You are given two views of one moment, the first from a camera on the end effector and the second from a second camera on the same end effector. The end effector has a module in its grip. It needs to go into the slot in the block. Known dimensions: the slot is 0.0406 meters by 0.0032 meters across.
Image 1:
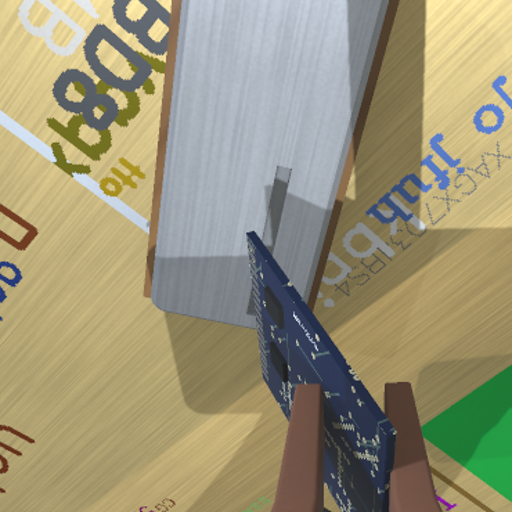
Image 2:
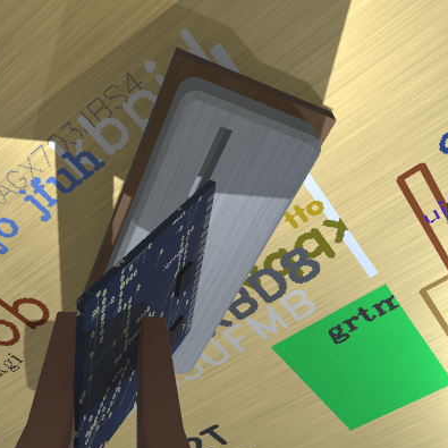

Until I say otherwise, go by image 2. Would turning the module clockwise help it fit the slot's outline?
Yes.

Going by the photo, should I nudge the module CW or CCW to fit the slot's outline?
Nudge it 16° CW.

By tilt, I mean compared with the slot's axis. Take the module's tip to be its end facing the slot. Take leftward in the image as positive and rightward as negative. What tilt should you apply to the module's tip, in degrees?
24°

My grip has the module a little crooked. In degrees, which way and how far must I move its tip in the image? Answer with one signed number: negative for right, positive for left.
24°

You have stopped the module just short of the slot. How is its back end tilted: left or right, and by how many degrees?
Left, 24°

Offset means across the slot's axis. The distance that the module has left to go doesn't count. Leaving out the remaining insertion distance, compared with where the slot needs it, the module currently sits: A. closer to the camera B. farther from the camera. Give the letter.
B

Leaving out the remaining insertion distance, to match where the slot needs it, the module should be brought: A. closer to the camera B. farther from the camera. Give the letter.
A

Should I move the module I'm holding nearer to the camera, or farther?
I should move it nearer.

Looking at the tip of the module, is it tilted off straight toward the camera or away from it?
Away

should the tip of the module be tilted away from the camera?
no

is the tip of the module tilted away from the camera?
yes
